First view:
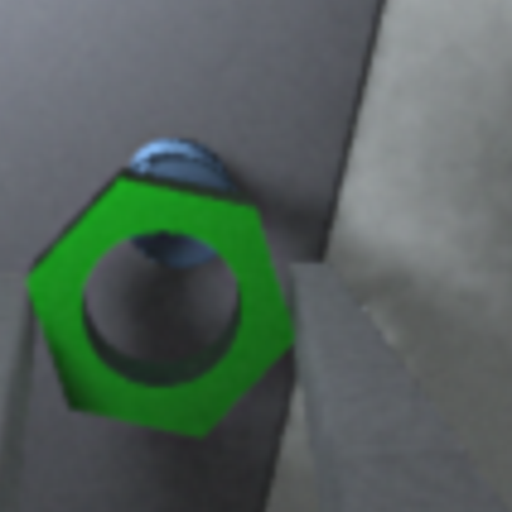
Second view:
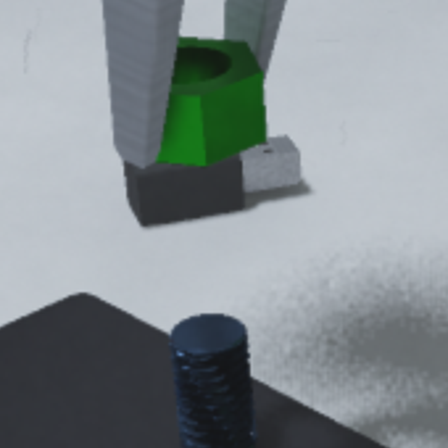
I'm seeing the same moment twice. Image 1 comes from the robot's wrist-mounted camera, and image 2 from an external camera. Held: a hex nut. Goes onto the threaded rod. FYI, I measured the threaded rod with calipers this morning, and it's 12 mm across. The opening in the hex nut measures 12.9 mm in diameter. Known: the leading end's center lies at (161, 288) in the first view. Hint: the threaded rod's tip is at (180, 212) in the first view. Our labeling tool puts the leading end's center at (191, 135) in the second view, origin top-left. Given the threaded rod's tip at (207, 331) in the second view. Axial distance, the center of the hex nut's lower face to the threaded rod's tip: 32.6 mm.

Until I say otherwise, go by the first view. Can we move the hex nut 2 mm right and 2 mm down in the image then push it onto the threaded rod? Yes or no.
No. That move goes the wrong way. Move the hex nut 2 mm right and 2 mm up in the image. Then guide it straight on.
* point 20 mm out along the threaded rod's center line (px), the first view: (183, 241)
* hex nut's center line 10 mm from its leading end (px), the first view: (161, 309)
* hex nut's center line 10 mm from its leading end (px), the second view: (184, 66)
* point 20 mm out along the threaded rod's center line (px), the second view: (195, 208)
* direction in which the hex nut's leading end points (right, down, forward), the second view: [0.02, 0.81, 0.59]
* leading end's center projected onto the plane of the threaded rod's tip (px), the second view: (211, 340)
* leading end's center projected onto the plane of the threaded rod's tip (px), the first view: (159, 234)
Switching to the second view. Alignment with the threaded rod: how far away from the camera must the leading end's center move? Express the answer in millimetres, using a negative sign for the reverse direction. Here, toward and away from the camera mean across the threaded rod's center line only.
3
